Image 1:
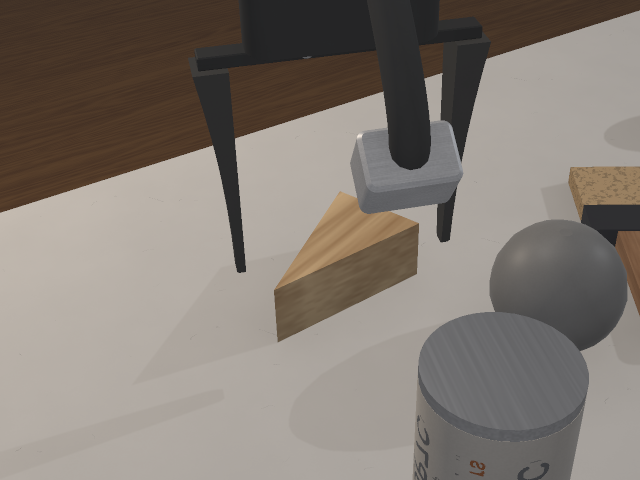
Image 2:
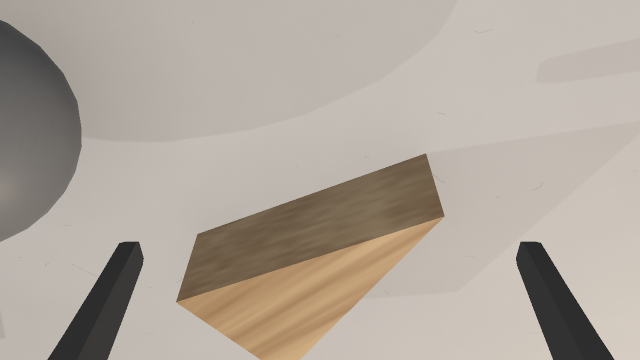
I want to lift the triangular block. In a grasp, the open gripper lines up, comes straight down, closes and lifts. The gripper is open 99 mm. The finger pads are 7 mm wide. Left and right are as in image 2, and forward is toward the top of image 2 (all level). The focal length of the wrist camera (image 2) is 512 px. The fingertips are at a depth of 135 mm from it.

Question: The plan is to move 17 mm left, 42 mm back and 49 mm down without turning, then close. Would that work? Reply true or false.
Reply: true

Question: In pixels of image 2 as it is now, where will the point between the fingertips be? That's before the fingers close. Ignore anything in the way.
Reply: [282, 244]

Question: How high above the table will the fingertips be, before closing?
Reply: 10 mm
